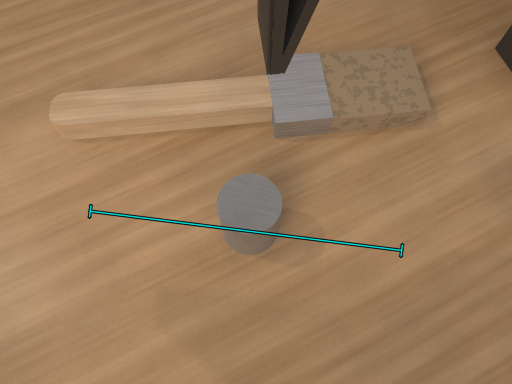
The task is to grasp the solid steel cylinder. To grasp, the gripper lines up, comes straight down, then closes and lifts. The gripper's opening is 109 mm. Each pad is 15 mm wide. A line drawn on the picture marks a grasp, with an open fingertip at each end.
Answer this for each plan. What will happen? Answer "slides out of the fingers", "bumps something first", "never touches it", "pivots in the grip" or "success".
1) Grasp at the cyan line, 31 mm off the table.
never touches it
